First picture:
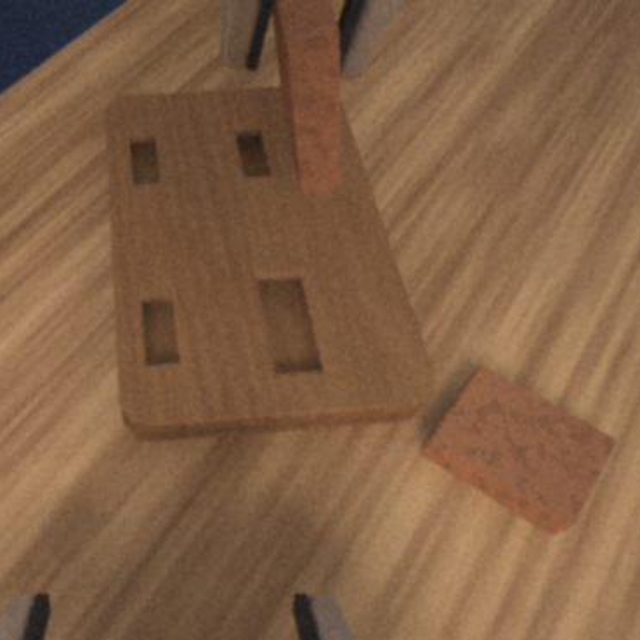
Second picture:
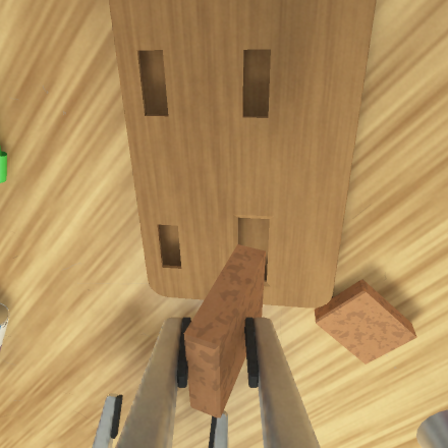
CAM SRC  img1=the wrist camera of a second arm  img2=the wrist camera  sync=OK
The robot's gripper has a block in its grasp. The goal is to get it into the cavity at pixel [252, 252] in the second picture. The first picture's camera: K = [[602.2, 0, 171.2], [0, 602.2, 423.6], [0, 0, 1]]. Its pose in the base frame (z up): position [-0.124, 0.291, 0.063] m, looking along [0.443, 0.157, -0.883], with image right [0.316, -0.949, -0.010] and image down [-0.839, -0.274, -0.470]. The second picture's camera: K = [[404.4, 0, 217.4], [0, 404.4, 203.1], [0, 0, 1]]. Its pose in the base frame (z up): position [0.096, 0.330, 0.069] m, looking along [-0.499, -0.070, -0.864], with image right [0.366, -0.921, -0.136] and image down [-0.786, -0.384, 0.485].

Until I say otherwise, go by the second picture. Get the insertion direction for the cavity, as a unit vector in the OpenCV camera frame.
[0.14, -0.48, 0.86]
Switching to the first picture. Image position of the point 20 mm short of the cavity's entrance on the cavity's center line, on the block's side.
(301, 274)
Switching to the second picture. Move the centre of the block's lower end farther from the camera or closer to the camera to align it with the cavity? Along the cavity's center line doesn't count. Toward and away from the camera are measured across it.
farther
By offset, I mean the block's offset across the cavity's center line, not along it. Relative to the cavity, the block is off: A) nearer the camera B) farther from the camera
A
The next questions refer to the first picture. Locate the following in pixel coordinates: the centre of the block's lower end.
(311, 149)
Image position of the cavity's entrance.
(289, 320)
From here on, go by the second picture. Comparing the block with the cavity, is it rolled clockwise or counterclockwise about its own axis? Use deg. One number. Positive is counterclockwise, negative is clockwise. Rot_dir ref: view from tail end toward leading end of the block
-1.3
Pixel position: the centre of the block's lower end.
(251, 281)
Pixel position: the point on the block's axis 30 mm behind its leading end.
(216, 351)
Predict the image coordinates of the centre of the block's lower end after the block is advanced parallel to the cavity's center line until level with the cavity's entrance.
(257, 215)
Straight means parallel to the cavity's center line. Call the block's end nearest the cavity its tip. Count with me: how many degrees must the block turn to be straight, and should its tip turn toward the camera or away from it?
3.8 degrees, away from the camera.
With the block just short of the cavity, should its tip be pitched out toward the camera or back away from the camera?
Back away from the camera
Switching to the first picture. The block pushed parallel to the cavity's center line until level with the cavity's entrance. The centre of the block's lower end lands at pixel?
(284, 270)
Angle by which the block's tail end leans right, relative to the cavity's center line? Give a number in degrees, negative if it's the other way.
-12.9
